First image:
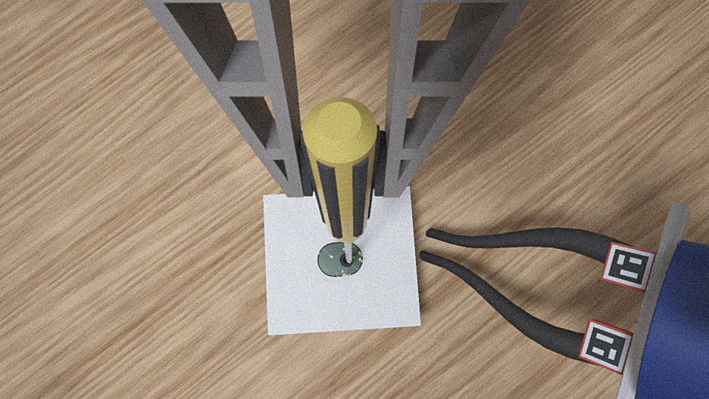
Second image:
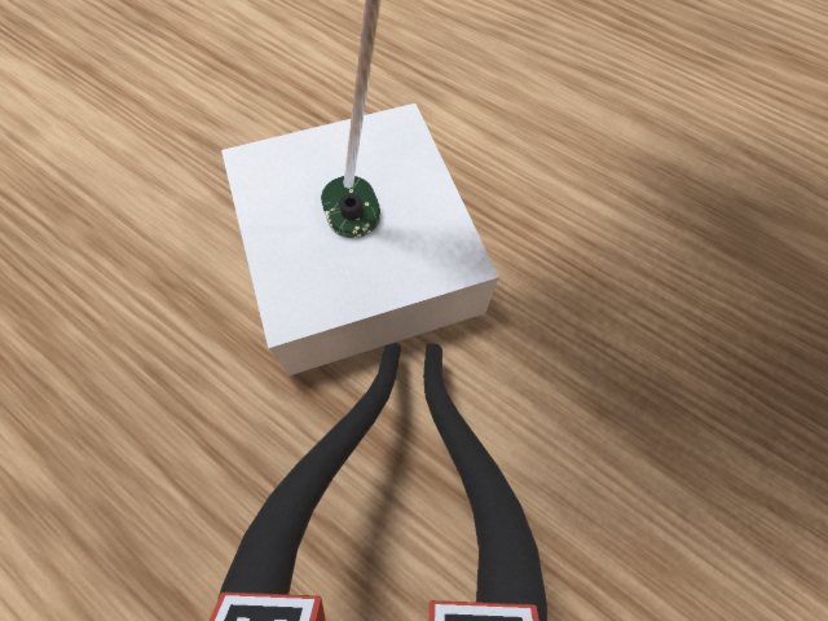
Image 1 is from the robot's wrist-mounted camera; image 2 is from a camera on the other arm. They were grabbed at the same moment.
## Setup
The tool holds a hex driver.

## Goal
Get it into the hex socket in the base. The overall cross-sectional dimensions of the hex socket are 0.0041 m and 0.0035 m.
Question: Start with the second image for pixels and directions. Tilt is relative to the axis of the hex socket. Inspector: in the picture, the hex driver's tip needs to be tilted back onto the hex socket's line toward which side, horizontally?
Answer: Right
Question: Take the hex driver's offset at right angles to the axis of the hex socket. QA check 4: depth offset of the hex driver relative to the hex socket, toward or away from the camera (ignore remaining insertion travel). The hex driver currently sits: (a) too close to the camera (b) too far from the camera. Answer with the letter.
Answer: a
